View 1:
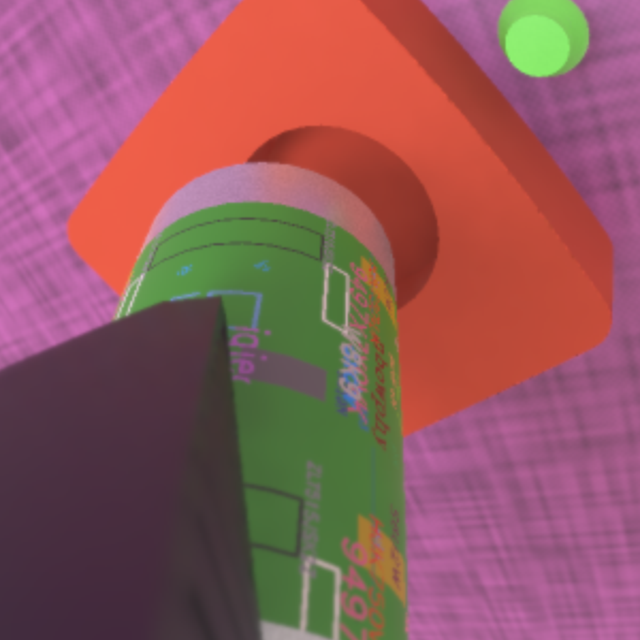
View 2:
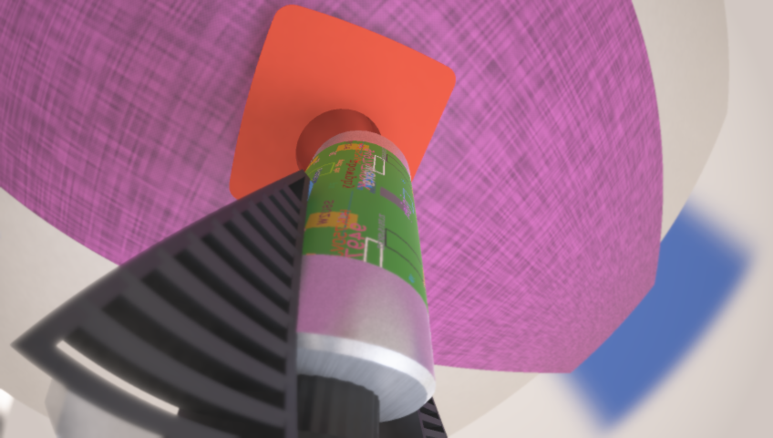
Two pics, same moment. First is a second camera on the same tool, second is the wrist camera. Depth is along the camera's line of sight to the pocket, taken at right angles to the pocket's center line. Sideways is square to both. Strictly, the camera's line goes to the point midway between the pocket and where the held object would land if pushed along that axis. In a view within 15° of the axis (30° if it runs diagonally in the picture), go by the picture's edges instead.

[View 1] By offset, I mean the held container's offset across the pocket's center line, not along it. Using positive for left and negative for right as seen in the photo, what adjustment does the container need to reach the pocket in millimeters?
-5 mm
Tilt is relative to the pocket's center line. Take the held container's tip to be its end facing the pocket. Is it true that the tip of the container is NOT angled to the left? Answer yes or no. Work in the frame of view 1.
no
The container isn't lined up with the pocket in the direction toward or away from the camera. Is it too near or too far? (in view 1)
Too near
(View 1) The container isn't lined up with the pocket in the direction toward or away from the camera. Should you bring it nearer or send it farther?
Farther
